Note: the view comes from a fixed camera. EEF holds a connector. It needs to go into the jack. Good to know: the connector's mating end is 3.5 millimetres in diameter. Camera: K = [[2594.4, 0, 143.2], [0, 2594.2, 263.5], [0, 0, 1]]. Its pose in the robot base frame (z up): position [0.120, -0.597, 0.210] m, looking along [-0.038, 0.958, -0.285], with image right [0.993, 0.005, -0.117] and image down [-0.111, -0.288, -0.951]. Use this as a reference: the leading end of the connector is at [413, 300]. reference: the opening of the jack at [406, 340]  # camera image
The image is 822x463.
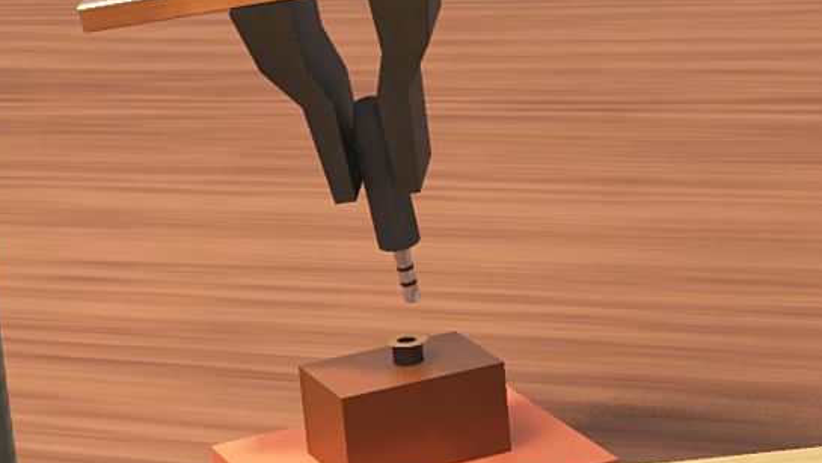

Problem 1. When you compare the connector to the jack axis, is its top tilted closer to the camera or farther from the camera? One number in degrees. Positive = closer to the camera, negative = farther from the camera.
7.8
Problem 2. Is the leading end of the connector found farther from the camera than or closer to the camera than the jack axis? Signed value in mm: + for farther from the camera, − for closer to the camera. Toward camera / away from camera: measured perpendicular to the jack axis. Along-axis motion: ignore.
9
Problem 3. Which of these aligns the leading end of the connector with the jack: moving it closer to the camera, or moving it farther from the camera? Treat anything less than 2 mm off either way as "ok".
Closer
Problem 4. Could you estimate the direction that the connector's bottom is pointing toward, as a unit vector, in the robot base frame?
[0.13, 0.13, -0.98]
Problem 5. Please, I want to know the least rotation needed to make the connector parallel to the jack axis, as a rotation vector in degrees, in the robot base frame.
[-7, 8, 0]
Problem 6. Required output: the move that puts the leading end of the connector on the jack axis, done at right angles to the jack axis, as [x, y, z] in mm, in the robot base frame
[-2.7, -8.4, 0.0]
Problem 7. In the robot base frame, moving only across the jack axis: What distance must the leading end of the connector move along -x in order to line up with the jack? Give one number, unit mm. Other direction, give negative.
3
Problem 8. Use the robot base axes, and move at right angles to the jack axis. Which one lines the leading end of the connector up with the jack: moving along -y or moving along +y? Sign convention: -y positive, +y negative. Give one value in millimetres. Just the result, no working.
8
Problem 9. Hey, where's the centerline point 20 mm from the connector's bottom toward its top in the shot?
[393, 216]
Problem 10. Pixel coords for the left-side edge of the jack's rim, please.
[396, 341]
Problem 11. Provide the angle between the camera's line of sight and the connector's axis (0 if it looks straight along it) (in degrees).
64.4
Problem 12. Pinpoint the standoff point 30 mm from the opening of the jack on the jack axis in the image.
[393, 203]
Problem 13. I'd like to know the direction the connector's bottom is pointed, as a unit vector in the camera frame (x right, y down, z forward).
[0.25, 0.88, 0.40]
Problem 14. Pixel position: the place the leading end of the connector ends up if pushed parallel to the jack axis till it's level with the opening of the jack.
[415, 326]
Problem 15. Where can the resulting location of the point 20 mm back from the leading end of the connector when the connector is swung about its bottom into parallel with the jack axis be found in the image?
[404, 210]
